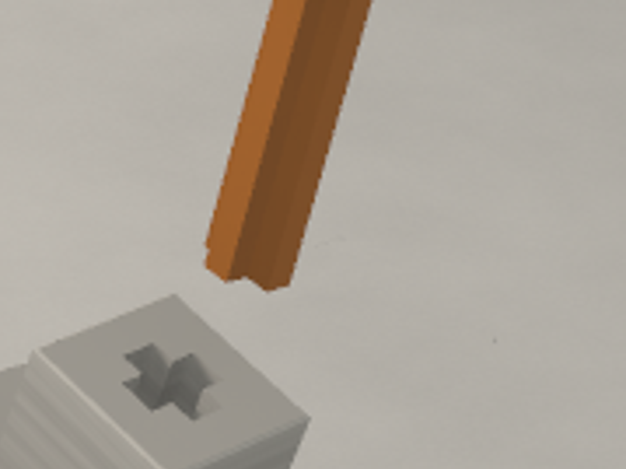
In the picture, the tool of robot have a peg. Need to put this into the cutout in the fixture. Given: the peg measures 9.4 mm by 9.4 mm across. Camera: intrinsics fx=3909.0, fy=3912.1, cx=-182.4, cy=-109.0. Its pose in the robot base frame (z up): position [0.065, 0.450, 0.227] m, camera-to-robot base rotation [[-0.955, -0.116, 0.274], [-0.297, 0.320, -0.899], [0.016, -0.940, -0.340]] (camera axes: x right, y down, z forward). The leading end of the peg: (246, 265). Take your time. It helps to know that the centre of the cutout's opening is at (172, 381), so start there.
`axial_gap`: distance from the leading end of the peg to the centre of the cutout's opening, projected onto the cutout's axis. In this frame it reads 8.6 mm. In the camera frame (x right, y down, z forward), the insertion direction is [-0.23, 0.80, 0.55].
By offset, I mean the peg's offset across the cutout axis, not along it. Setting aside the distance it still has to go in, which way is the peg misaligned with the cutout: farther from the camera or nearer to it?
Farther
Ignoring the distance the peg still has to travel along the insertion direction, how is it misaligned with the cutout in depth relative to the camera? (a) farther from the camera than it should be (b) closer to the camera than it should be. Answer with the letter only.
a
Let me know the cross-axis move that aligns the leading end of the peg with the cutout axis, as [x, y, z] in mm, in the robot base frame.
[2.7, 11.6, -1.3]
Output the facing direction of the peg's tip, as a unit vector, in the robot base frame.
[0.20, -0.04, -0.98]
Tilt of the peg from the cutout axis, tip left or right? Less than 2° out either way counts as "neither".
Right
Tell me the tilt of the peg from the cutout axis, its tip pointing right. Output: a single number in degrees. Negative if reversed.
5
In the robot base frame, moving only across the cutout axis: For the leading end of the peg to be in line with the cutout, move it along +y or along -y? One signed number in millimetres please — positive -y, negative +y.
-11.6
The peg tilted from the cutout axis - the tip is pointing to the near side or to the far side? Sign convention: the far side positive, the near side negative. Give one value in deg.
-7
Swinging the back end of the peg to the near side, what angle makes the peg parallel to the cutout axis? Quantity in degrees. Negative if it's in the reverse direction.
7
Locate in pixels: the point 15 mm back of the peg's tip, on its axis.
(282, 141)
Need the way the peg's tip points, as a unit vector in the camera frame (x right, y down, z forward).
[-0.19, 0.88, 0.43]
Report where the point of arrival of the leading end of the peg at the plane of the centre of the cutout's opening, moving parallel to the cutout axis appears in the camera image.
(222, 326)
